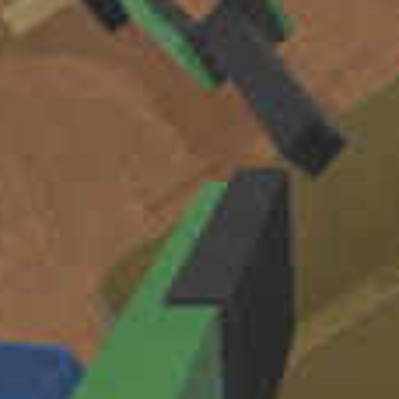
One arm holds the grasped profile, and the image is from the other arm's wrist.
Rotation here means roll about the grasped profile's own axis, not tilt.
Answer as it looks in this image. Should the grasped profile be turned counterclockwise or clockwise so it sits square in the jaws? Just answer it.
Clockwise
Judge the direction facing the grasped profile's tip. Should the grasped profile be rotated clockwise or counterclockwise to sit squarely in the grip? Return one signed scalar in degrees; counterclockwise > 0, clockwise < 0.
-19
